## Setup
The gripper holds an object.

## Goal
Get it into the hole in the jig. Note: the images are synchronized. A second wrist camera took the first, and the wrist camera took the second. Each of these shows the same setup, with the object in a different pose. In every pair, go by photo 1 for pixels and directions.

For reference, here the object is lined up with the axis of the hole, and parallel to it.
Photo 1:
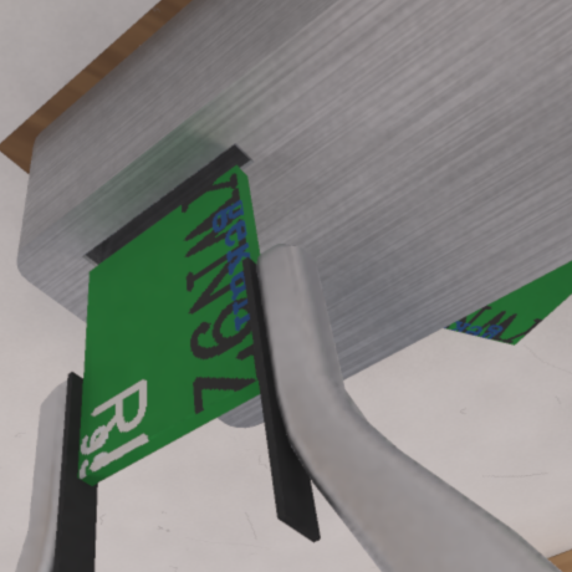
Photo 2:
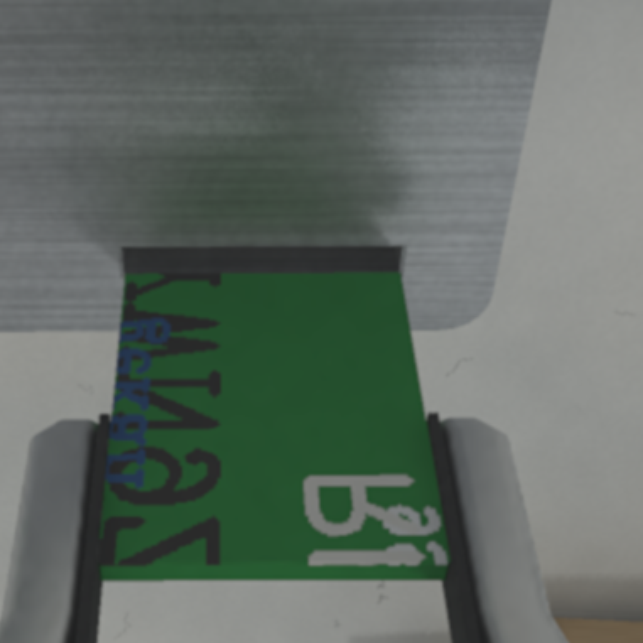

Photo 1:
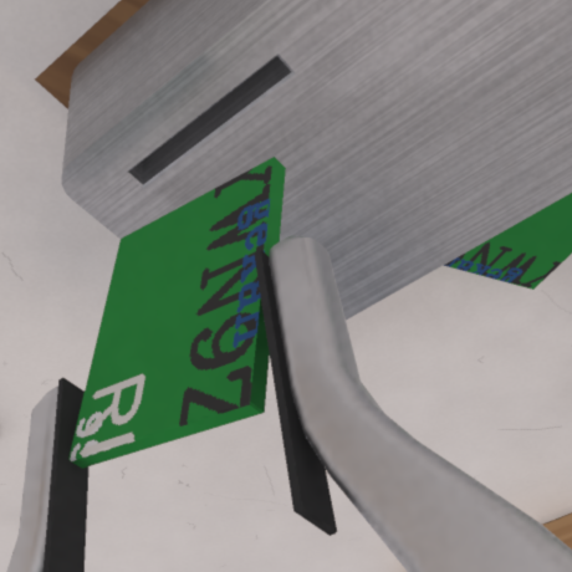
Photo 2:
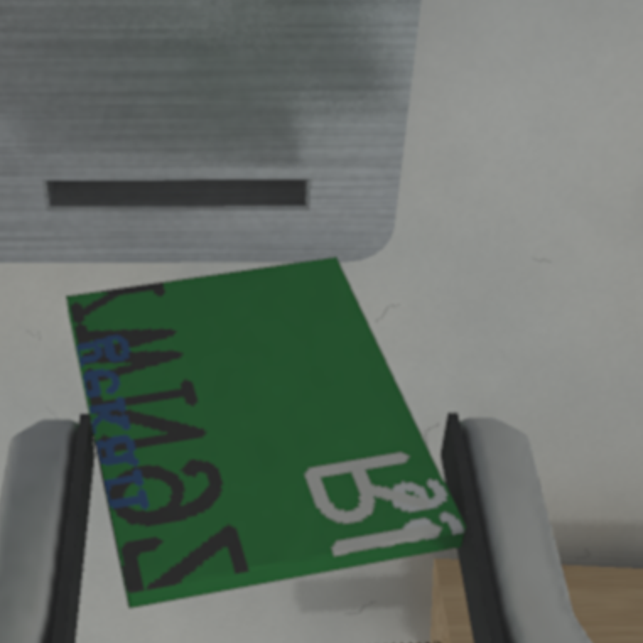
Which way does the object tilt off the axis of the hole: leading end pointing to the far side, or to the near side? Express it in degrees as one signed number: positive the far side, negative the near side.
-7
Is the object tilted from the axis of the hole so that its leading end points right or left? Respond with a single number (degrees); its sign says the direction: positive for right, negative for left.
+11
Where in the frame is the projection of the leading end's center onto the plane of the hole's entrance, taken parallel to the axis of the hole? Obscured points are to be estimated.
(192,139)
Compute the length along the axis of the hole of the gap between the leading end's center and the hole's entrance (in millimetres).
14.0 mm
